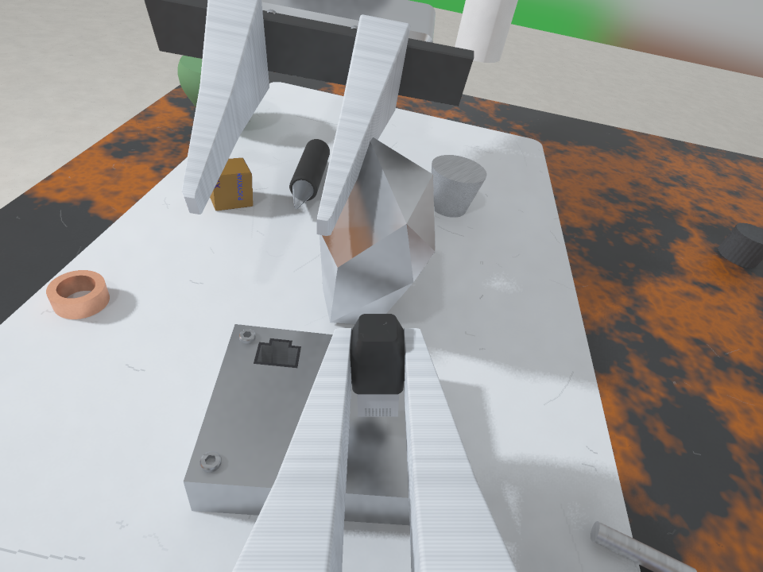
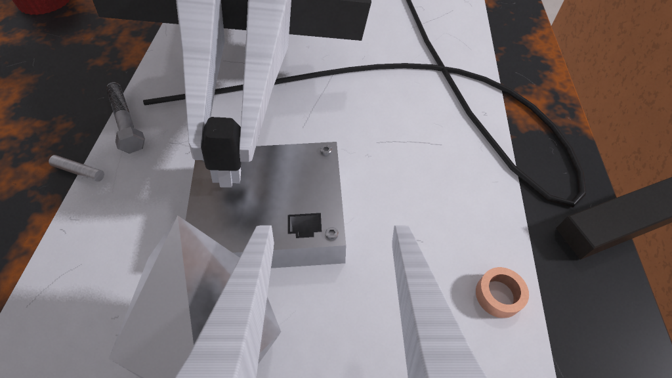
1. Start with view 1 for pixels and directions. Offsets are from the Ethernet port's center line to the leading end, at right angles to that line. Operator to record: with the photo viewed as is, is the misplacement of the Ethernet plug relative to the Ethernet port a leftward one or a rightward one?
Rightward
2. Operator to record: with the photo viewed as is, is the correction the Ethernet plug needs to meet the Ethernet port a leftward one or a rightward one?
Leftward
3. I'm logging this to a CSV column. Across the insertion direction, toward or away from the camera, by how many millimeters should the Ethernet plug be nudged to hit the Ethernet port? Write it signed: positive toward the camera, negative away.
-21.1
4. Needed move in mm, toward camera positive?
-21.1 mm
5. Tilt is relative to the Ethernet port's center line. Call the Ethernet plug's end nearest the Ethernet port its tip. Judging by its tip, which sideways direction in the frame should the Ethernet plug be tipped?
Left
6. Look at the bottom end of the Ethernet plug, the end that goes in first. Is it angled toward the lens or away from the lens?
toward
